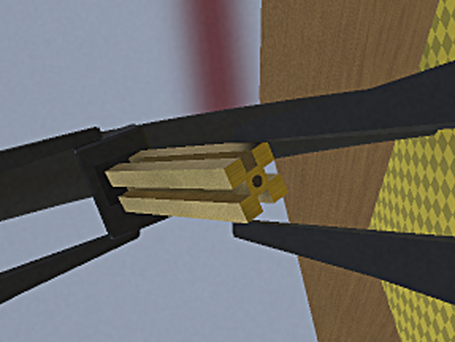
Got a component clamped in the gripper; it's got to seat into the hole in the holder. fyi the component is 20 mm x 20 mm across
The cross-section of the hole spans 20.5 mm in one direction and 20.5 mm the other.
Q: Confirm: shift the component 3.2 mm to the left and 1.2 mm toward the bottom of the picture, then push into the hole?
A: No. Swing the component's rear end 21° to the left and 7° toward the bottom of the picture, pivoting on its tip. Turn it 6° clockwise, as seen from its rear end. Then make that move, and guide it straight in.

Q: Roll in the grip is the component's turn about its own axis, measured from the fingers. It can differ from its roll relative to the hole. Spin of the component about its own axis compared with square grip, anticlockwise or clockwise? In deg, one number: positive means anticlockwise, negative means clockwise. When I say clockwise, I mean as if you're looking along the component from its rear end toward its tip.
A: 29

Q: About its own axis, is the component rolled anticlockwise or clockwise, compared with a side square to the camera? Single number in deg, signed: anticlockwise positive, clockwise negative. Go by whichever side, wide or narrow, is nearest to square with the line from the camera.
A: 29
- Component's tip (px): (133, 180)
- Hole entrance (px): (123, 178)
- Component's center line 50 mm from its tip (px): (195, 180)
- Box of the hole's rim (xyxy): [93, 150, 151, 206]
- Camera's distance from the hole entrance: 27.4 cm
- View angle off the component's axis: 27°
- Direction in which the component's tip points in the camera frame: [-0.63, 0.01, 0.78]
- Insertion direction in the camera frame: [-0.32, -0.14, 0.94]

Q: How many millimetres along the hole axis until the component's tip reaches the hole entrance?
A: Can't tell exactly from nearly end-on: probably 11 to 40 mm. A side view would settle it.
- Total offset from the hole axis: 3.4 mm
